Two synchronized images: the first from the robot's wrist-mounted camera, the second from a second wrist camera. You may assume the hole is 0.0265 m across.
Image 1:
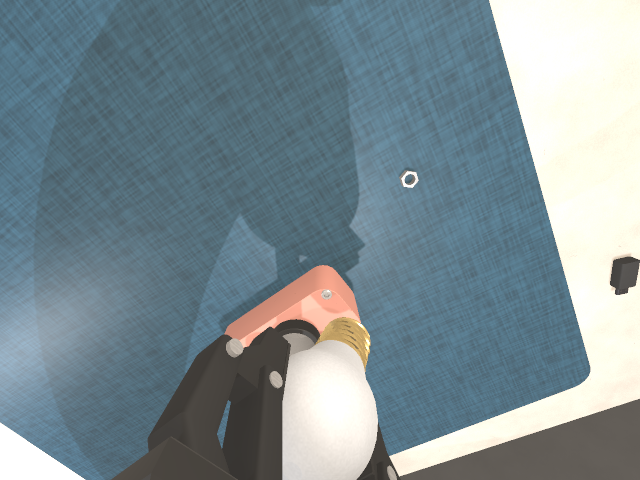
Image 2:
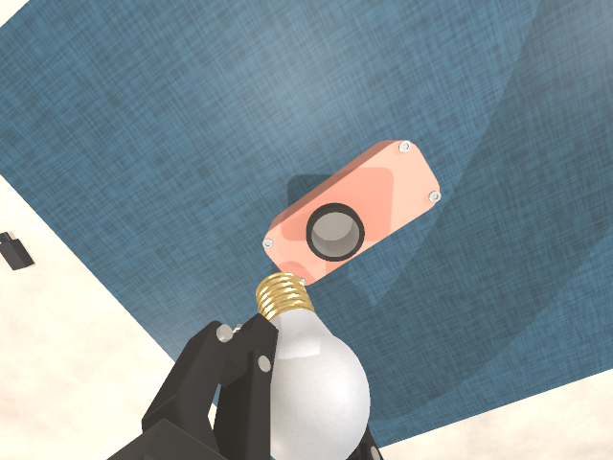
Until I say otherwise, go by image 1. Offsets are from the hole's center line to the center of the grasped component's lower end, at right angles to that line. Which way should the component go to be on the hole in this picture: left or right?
left
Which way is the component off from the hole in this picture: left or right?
right
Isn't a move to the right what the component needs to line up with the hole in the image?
No
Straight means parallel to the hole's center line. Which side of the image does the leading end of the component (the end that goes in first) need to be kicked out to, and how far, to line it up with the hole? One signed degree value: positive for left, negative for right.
18.0°
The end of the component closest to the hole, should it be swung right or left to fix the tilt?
It should be swung left.
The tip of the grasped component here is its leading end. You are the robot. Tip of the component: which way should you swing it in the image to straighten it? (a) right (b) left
b
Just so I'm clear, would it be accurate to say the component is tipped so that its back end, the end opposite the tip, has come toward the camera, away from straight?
Yes
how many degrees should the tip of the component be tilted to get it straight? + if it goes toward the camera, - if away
+12.8°
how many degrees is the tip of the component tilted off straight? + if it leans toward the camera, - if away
-12.8°
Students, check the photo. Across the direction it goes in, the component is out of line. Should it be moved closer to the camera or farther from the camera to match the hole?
Farther
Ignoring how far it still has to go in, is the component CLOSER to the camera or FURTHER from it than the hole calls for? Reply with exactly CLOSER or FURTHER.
CLOSER
